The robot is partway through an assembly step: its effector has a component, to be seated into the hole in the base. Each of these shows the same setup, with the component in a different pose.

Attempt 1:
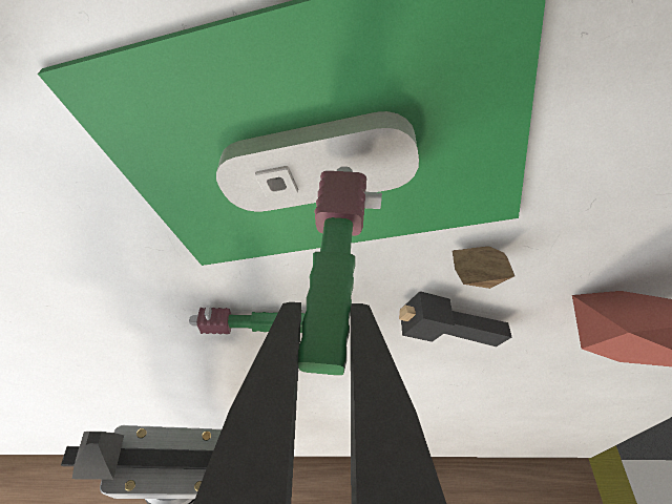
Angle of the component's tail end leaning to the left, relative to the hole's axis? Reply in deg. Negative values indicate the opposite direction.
5
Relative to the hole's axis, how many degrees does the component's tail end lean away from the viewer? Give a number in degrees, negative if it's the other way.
4
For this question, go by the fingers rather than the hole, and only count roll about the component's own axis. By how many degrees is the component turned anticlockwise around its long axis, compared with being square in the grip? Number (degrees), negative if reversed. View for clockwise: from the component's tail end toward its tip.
3
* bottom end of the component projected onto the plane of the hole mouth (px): (345, 164)

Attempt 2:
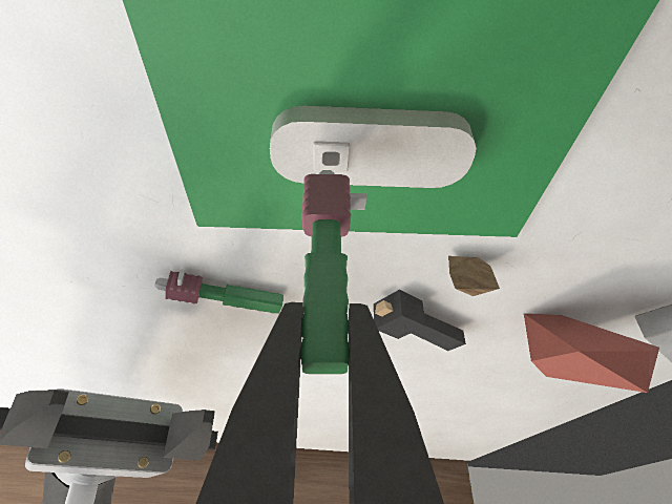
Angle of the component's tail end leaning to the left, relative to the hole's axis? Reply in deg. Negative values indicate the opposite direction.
-1
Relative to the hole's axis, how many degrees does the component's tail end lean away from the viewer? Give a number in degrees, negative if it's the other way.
1
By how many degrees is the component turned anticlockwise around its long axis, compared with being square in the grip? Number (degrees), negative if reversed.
0
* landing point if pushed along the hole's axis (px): (327, 159)

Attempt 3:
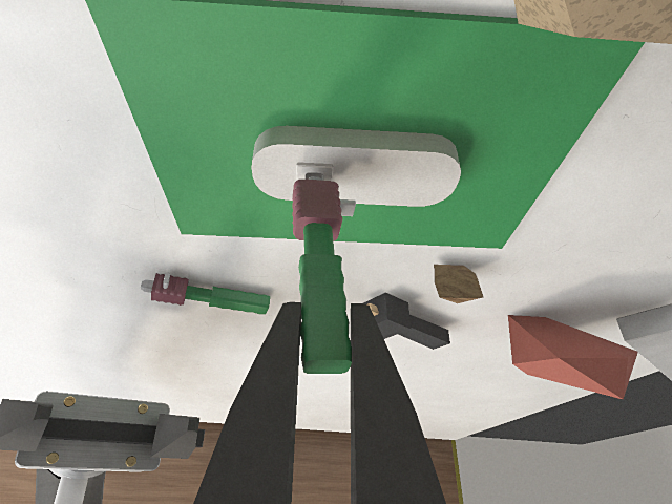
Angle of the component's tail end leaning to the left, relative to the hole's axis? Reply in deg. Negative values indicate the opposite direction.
-5
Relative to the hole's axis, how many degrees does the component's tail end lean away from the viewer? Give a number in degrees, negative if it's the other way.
-6
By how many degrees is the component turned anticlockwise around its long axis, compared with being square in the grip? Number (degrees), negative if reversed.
-8
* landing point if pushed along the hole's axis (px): (314, 179)

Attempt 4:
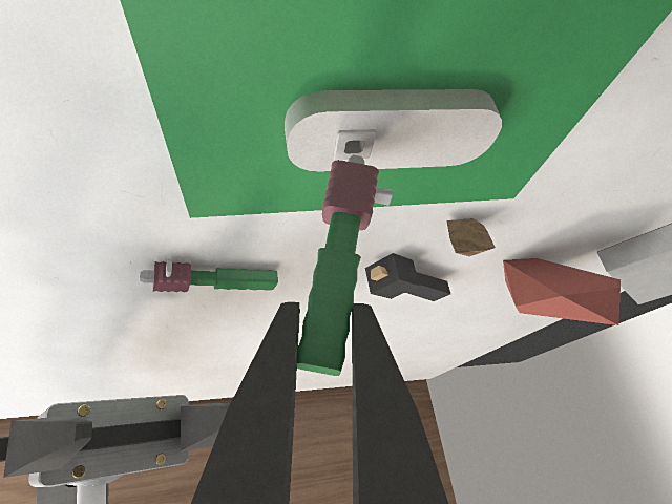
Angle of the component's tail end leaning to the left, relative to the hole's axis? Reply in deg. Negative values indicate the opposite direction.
18
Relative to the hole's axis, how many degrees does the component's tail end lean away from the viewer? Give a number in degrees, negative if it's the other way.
-4
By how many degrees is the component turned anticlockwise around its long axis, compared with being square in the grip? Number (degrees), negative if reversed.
-3
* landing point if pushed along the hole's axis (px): (355, 151)

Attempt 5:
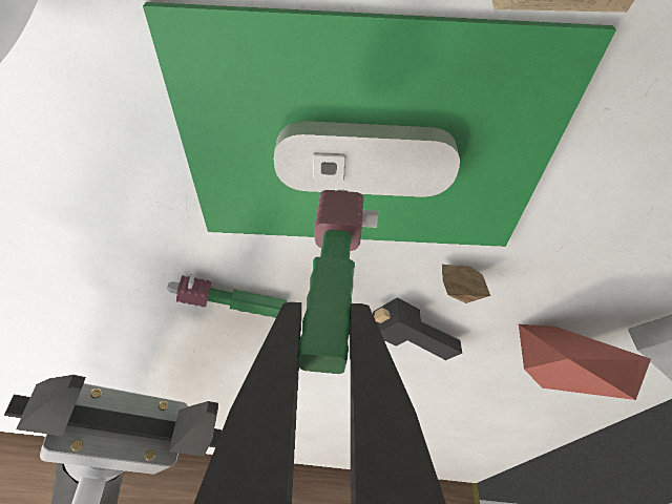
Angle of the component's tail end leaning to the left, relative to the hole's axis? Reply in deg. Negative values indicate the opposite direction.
3
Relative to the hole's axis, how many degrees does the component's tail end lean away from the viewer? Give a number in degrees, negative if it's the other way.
-5
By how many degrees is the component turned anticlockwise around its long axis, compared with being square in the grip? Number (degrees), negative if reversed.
0
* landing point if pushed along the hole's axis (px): (344, 161)

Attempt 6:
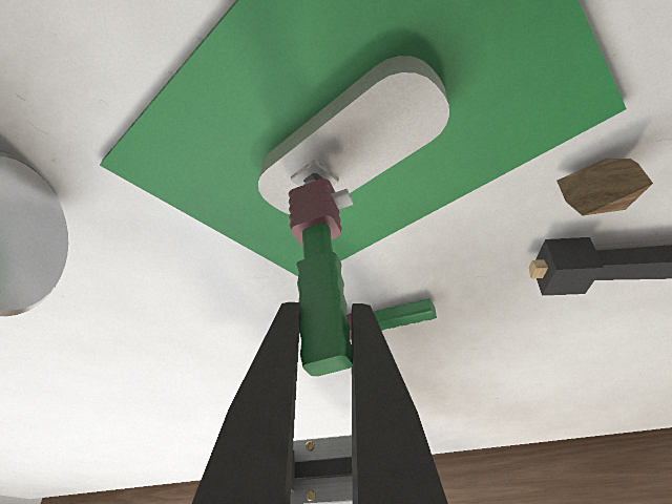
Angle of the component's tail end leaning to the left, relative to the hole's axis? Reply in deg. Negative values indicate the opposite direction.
-5
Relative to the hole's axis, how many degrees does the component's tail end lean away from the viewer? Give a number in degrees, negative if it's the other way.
-4
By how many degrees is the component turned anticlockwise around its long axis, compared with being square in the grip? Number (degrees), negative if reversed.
22
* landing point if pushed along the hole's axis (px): (312, 183)

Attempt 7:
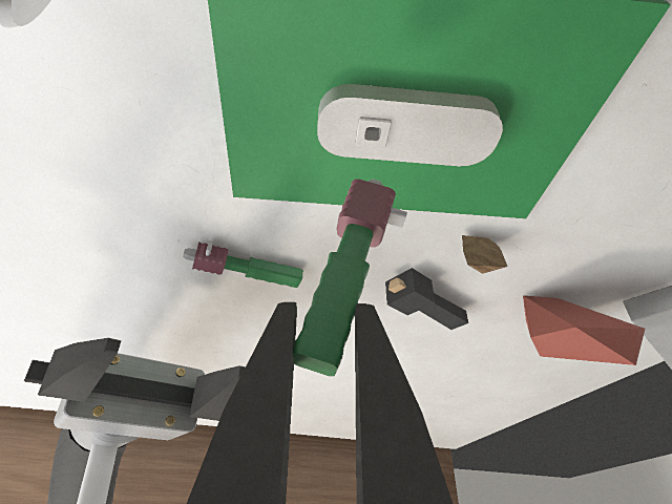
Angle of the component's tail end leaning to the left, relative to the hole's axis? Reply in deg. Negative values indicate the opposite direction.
15
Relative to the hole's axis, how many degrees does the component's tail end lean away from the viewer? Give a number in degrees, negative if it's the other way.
-4
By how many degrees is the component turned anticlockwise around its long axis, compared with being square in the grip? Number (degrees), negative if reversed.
-5
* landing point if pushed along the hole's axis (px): (372, 129)

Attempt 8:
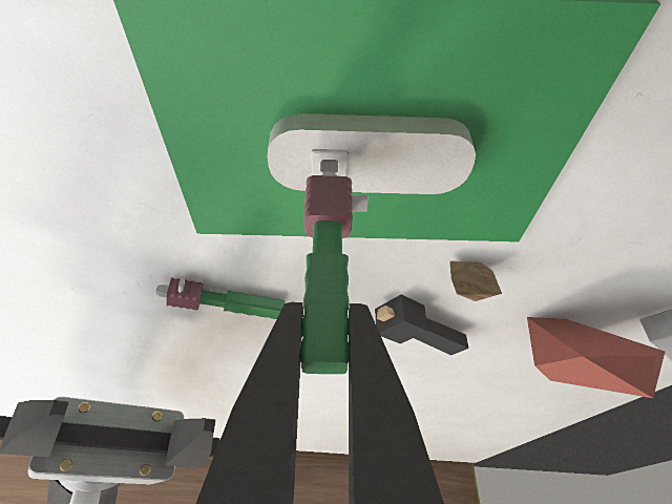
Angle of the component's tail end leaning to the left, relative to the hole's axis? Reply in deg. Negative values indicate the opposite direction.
0
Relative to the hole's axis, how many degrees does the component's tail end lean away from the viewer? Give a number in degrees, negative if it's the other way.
0
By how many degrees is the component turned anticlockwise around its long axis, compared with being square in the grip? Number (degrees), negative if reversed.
0
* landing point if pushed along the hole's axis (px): (329, 166)
